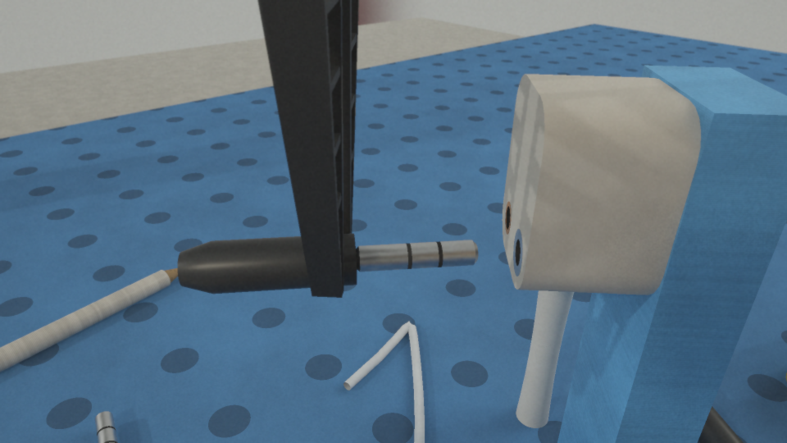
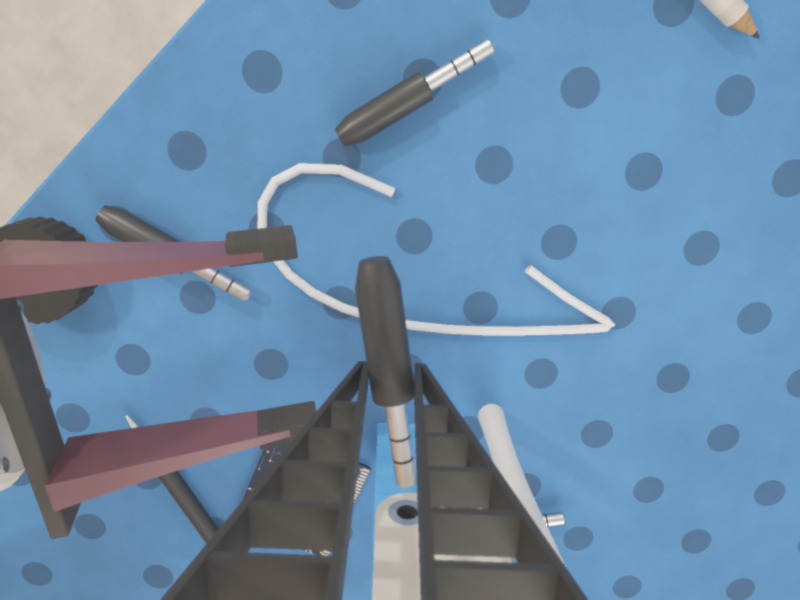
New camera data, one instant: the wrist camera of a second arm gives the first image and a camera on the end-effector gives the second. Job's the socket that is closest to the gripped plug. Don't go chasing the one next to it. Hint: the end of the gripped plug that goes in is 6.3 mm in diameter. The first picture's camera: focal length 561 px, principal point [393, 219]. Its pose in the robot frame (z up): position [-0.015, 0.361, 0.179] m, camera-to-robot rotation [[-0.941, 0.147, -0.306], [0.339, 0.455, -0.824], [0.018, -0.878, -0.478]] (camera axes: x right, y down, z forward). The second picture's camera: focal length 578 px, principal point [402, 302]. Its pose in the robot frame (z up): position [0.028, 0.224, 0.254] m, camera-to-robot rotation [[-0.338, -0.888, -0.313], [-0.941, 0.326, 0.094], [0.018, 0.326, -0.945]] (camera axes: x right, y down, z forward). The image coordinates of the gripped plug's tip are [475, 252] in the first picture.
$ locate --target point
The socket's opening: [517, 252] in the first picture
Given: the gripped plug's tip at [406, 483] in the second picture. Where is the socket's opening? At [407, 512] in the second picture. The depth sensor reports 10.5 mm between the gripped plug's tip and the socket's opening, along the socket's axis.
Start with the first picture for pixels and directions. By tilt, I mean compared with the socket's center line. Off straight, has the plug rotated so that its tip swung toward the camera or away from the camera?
Away from the camera
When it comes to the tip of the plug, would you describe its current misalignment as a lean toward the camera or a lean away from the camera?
Away
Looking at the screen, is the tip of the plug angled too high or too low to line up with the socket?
Too high
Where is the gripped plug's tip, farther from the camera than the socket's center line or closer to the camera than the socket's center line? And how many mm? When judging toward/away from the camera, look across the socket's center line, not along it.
Closer, 0.6 mm
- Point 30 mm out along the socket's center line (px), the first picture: [397, 247]
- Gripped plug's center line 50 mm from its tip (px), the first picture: [271, 263]
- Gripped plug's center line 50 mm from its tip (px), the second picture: [384, 331]
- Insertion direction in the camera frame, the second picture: [-0.05, 0.94, 0.32]
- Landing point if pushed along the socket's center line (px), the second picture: [404, 512]
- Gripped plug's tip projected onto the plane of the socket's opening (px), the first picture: [518, 253]
